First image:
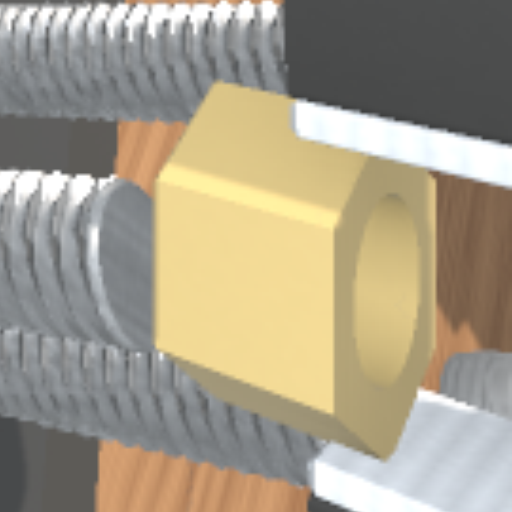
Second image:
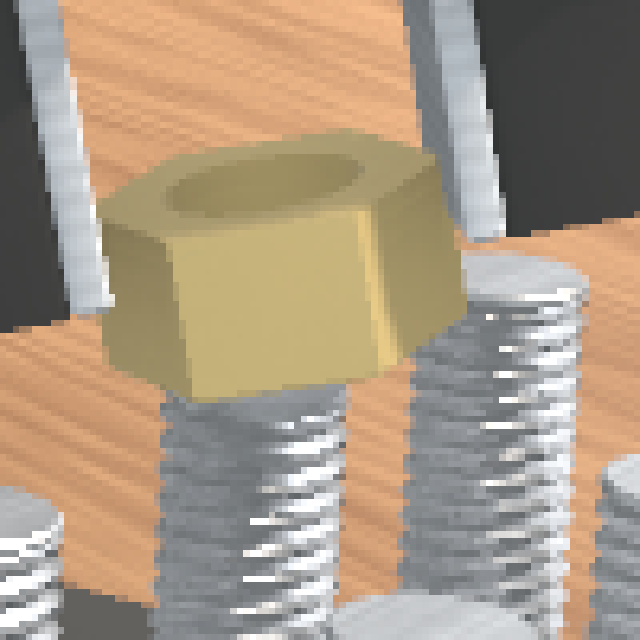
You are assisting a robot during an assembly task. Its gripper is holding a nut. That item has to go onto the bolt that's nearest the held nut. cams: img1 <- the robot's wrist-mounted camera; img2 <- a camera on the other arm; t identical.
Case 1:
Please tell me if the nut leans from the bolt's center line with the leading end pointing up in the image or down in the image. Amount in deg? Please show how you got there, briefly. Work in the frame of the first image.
Leading end at (211, 236)
10 mm back along its center line: (384, 289)
If it were straight, that would be at (378, 256)
The difference has a component of 33.4 px down in the image
At about 16.87 px/mm, that's 33.4 / 16.87 = 2.0 mm
Its tail end leans asin(2.0 / 10) = 12° that way, so its leading end points up in the image
Answer: 12° up

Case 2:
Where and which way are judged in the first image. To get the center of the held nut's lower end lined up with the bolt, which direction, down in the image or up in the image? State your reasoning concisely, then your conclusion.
Leading end at (211, 236), bolt at (139, 265)
Gap along the axis ≈ 3.7 mm
Pushed straight on, it lands at (157, 230)
Its miss has a component of 37.5 px up in the image
Scale that way ≈ 14.97 px/mm
Offset = 37.5 / 14.97 = 2.5 mm
Answer: down

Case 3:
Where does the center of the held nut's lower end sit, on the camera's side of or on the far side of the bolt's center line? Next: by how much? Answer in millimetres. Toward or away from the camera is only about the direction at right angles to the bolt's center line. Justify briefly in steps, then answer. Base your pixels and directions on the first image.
The first image: leading end at (211, 236), bolt at (139, 265)
The second image: leading end at (288, 343), bolt at (256, 381)
Let g be the gap along the axis, d the offset away from the first image's camera, and s the offset downward in the first image
s ≈ -2.5 mm
In the first image it looks 4.7 mm out along the axis: 0.9 g + 0.44 d + 0.01 s = 4.7
In the second image it looks 2.5 mm out along the axis: 0.96 g - 0.28 d + 0.06 s = 2.5
Solving: g = 3.7 mm, d = 3.2 mm
Answer: 3.2 mm to the far side

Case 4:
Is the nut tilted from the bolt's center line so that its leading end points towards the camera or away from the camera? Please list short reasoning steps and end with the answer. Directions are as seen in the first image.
If it were straight, the nut would be seen about 66° from end-on
It's seen about 70° from end-on
Its tail end leans 70 - 66 = 4° away from the camera, so its leading end points towards the camera
Answer: towards

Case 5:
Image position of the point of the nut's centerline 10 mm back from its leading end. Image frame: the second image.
(262, 187)

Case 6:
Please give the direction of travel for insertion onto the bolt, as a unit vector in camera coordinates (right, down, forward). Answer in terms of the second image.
[-0.04, 0.96, 0.28]

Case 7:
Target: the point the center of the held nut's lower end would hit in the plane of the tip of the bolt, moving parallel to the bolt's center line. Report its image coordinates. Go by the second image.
(284, 400)
